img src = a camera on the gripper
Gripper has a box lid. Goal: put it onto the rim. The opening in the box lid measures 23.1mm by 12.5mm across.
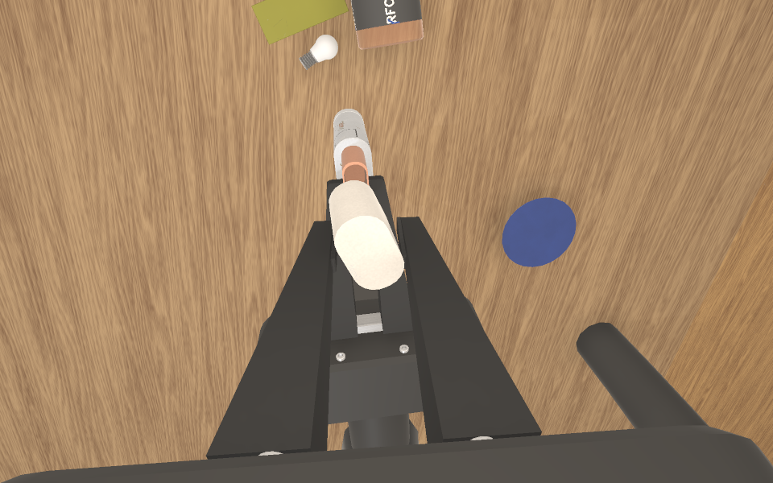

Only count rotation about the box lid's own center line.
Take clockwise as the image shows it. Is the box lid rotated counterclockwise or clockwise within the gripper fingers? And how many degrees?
counterclockwise, 23°

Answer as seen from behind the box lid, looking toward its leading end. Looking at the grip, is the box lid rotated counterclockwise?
yes

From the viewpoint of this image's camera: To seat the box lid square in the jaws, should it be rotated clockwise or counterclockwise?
clockwise

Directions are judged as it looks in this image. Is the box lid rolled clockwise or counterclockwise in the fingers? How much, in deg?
counterclockwise, 23°
